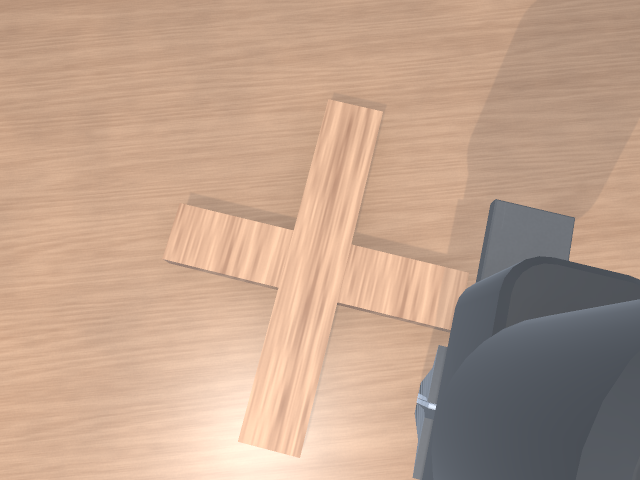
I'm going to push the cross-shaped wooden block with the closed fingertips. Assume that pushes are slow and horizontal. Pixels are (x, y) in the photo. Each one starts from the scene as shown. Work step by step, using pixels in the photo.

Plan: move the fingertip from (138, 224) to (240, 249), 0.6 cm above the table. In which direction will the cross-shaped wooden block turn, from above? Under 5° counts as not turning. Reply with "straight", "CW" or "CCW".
Center of mass: (315, 267)
The line of the push goes through the center of mass.
That leaves almost no lever to turn it.
Answer: straight

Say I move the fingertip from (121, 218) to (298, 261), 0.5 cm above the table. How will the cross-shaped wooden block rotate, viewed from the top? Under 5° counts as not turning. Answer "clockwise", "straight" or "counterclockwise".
Center of mass: (315, 267)
Looking along the push, its line passes 0.1 cm left of the center of mass.
That leaves almost no lever to turn it.
Answer: straight

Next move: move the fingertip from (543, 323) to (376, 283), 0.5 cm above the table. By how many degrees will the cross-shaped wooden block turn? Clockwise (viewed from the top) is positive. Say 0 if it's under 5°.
Center of mass: (315, 267)
The line of the push goes through the center of mass.
That leaves almost no lever to turn it.
Answer: 0

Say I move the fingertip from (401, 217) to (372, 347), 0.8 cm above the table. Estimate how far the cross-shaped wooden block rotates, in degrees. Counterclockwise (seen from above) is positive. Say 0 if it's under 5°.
Center of mass: (315, 267)
Looking along the push, its line passes 3.5 cm left of the center of mass.
Pushing on the left turns it clockwise.
Answer: -32

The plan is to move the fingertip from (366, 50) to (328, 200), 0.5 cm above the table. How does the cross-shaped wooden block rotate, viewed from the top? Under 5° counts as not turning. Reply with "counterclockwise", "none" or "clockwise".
Center of mass: (315, 267)
Looking along the push, its line passes 0.2 cm right of the center of mass.
That leaves almost no lever to turn it.
Answer: none
